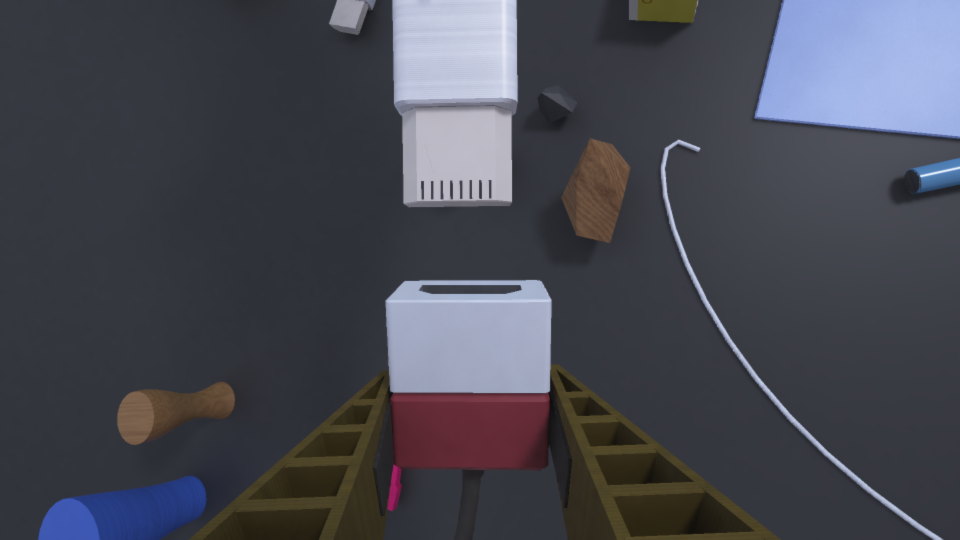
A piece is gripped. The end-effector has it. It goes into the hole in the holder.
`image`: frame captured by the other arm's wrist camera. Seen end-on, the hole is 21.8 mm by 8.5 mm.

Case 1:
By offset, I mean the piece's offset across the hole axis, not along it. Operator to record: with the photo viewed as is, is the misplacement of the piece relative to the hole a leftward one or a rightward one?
Leftward
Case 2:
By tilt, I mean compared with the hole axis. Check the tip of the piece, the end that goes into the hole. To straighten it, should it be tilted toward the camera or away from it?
Away from it
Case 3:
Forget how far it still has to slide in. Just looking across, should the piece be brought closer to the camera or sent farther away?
farther away
